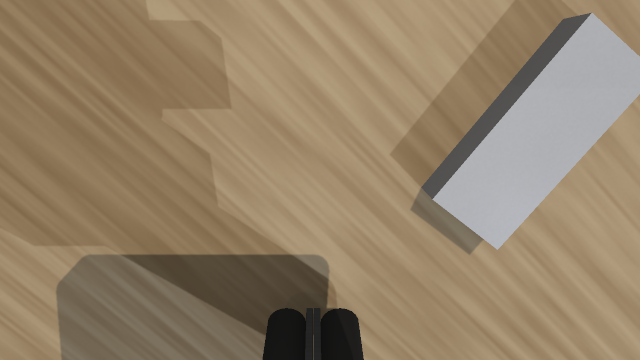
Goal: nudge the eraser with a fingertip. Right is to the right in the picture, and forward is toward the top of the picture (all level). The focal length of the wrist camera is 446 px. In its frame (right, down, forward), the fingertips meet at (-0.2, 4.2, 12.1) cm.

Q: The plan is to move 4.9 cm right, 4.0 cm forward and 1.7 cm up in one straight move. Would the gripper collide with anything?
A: No
